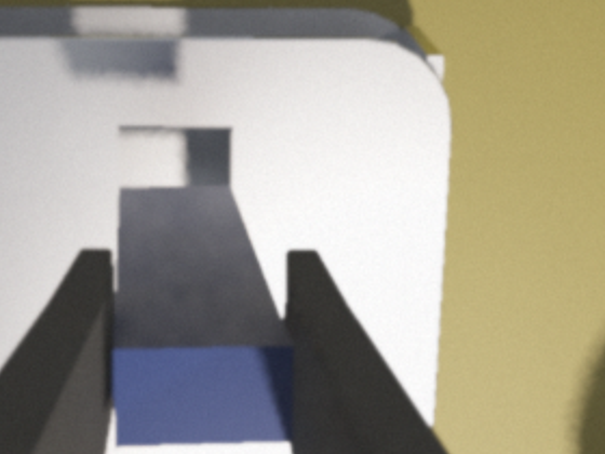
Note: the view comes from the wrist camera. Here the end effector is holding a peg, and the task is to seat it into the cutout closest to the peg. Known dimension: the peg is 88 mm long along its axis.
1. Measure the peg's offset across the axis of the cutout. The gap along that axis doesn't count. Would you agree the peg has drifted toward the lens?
No

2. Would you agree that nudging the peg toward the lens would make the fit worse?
No

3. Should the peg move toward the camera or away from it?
toward

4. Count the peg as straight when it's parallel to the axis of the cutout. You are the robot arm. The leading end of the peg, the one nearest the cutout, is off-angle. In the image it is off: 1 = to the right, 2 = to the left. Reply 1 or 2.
2

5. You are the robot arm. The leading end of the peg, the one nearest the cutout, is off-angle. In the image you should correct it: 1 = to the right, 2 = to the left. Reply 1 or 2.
1

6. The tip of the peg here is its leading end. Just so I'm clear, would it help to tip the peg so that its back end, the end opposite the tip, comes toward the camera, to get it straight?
No

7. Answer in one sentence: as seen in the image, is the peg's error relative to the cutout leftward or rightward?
Its error is rightward.
